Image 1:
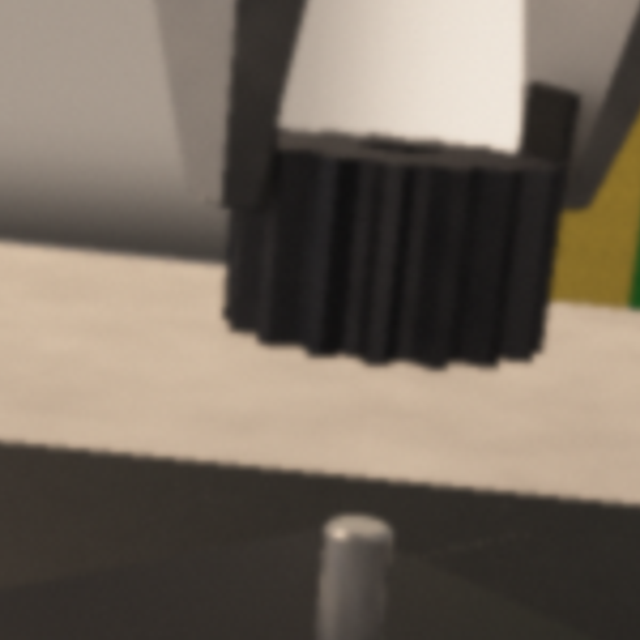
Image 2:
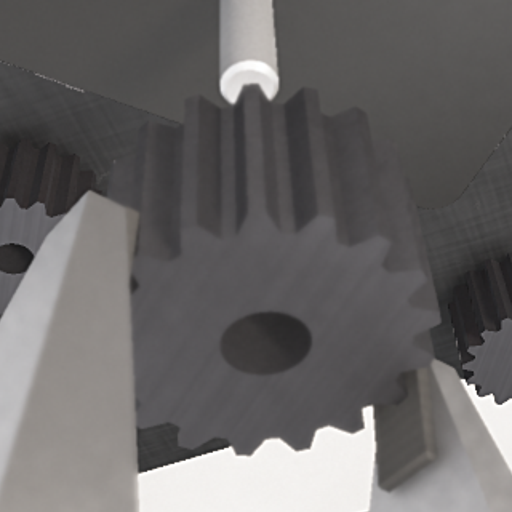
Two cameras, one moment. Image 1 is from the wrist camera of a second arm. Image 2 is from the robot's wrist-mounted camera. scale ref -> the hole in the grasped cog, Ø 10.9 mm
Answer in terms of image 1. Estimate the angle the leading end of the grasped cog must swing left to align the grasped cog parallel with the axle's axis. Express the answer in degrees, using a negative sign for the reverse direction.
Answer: 0

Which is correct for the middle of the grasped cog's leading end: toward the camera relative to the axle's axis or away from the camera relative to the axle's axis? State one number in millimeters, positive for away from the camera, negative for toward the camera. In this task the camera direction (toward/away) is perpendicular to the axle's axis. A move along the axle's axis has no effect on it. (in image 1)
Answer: 0.4

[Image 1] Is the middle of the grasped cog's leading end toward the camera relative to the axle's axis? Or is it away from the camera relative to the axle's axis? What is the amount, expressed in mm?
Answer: 0.4 mm away

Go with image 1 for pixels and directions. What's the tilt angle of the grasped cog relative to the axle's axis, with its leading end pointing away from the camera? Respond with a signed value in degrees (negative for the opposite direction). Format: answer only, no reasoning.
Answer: 0
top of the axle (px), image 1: (359, 525)
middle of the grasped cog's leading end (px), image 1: (382, 332)
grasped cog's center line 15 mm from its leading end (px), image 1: (394, 215)
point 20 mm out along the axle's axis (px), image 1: (373, 380)
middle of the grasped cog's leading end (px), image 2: (259, 206)
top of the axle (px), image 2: (249, 88)
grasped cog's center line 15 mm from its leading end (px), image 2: (263, 290)
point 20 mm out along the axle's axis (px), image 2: (253, 173)
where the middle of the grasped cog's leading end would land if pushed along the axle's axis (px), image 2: (253, 90)
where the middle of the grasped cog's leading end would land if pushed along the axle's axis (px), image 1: (363, 524)
